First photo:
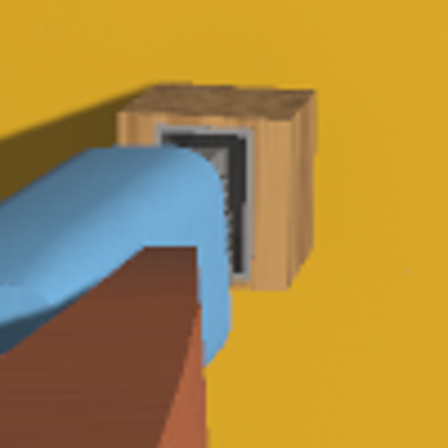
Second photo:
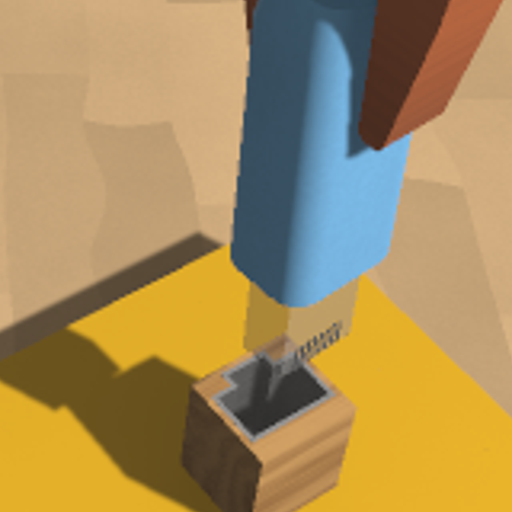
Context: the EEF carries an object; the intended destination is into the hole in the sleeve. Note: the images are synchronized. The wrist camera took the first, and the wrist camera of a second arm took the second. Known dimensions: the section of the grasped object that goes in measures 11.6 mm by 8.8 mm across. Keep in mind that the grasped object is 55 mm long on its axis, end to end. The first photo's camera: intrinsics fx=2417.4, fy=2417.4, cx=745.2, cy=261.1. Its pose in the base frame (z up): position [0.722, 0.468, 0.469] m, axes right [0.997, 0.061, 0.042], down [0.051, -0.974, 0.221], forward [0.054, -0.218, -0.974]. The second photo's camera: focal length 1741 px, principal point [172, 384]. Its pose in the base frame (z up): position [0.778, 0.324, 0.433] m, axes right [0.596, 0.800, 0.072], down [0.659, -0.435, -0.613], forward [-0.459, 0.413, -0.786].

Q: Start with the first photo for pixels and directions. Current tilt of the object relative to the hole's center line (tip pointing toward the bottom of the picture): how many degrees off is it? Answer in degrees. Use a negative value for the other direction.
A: 0.1

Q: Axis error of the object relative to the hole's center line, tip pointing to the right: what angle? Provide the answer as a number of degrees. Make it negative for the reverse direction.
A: 2.7

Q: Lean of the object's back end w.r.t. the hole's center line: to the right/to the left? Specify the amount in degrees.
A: 2.7° left

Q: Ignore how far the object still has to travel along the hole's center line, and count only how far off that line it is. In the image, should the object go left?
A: Yes

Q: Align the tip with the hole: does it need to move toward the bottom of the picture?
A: Yes

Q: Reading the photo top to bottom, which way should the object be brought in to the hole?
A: Toward the bottom

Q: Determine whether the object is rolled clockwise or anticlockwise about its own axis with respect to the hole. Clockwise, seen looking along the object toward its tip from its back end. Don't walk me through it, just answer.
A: Anticlockwise

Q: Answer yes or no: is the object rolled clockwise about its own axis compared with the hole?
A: No
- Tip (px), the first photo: [190, 216]
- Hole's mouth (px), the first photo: [203, 202]
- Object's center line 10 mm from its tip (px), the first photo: [161, 241]
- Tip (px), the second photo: [296, 340]
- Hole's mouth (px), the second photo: [273, 396]
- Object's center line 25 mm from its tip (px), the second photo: [318, 190]
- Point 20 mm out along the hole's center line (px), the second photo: [293, 291]
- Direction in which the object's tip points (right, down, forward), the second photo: [-0.04, 0.64, 0.76]
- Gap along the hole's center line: 11.1 mm
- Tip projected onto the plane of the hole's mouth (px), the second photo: [285, 396]
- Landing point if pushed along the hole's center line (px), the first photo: [213, 190]
